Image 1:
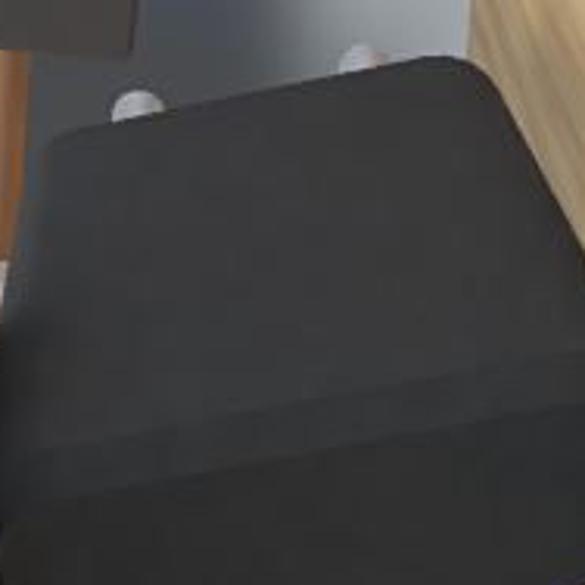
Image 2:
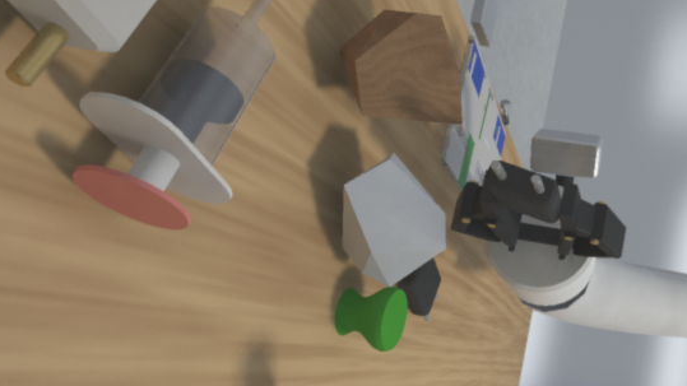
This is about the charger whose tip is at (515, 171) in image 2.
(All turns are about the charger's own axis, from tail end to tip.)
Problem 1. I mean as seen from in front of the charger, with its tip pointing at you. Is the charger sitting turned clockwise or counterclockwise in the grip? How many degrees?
Clockwise, 10°
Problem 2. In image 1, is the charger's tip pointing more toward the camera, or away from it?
Away
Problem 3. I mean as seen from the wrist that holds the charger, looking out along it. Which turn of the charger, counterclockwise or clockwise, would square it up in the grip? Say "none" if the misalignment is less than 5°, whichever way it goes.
Clockwise
